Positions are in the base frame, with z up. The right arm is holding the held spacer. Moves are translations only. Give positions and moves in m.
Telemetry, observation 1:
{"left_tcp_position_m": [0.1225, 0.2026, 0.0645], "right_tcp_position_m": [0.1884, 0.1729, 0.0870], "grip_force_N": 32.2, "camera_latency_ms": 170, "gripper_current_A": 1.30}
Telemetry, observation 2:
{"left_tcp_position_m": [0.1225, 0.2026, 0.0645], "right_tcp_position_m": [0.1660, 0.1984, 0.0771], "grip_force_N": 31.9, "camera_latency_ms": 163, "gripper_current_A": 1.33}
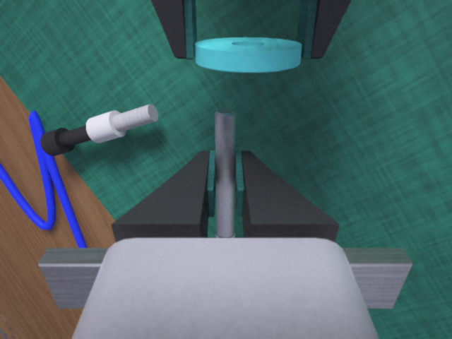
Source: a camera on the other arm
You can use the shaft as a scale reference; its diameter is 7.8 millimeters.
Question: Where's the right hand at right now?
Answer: [0.1660, 0.1984, 0.0771]

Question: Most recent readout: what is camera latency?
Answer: 163 ms
